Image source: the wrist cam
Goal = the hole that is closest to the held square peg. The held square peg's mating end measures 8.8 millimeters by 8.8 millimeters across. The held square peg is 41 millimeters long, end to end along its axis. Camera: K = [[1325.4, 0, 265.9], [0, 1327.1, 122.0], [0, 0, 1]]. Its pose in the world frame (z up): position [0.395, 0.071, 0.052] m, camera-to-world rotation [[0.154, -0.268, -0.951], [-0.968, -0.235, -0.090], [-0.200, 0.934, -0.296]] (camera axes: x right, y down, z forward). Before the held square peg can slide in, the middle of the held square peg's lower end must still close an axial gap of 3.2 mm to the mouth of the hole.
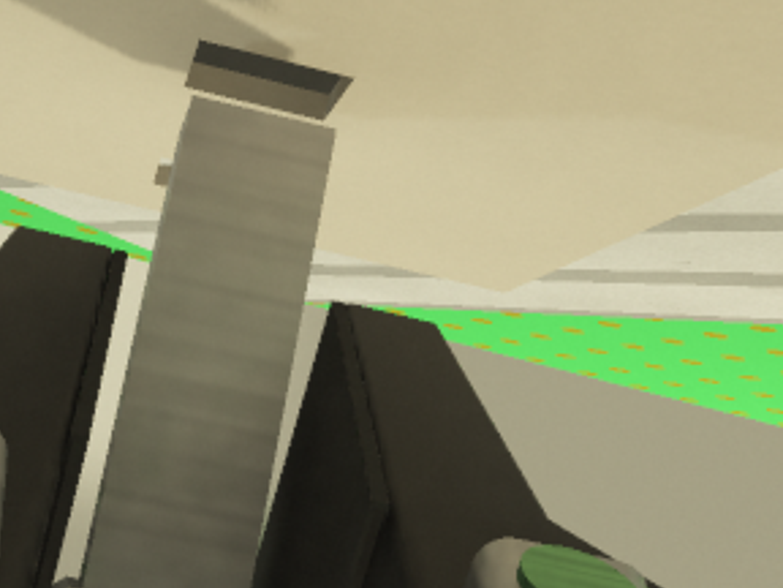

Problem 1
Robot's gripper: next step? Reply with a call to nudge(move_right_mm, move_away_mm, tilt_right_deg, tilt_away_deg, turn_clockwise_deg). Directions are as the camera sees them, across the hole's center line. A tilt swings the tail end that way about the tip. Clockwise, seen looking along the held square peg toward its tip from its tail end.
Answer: nudge(0.0, -0.2, 0, 0, 0)
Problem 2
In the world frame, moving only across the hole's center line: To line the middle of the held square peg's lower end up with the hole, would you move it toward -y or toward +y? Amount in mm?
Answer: 0.0 mm
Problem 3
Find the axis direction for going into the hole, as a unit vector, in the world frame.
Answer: [0.00, 0.00, -1.00]
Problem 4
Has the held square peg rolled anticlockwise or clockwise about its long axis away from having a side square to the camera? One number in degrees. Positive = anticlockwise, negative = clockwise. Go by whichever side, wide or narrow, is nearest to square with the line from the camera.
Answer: -5
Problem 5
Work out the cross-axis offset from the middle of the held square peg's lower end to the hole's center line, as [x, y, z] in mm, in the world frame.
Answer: [0.2, 0.0, 0.0]
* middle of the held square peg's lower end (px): [254, 131]
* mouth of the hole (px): [265, 82]
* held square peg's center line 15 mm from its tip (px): [204, 371]
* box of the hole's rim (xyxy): [183, 39, 354, 121]
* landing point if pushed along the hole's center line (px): [264, 83]
